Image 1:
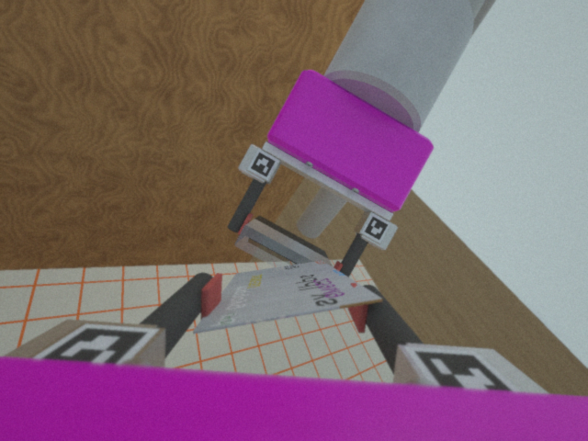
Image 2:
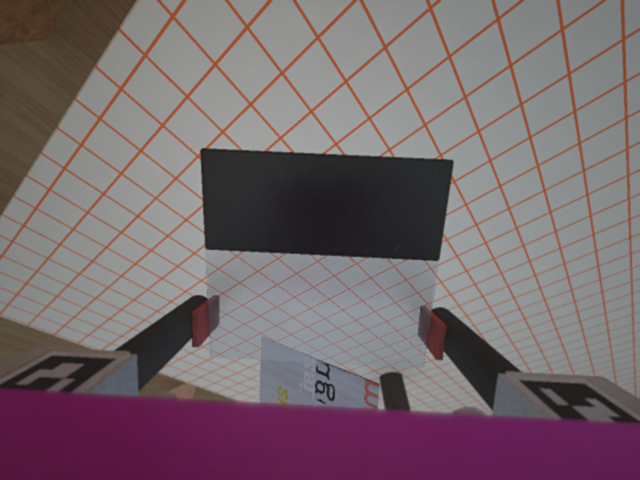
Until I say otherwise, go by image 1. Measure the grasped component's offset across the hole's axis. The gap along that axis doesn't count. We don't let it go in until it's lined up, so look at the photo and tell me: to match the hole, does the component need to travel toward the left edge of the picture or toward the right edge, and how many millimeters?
Toward the right edge, 3.4 mm
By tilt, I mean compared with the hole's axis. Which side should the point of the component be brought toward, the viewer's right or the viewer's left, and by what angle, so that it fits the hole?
The viewer's right, 4.0°
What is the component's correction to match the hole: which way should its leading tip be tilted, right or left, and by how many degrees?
Right, 4.0 degrees
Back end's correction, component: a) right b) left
b
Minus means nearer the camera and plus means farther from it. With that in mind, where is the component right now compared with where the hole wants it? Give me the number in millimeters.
+3.2 mm
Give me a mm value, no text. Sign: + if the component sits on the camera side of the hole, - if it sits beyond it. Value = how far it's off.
-3.2
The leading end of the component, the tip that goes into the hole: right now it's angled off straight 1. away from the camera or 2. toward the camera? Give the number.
1
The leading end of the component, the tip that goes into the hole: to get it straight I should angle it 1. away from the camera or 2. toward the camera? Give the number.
2
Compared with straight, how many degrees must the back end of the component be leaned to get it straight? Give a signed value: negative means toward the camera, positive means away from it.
+9.3°
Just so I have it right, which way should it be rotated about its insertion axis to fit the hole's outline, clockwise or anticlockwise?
Clockwise
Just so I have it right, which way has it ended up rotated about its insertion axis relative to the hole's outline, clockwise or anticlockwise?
Anticlockwise
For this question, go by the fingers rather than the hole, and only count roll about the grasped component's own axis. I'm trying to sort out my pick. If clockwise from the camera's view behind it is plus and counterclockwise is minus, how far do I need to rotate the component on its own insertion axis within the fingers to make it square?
12.0°
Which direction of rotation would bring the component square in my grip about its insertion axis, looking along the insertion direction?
Clockwise
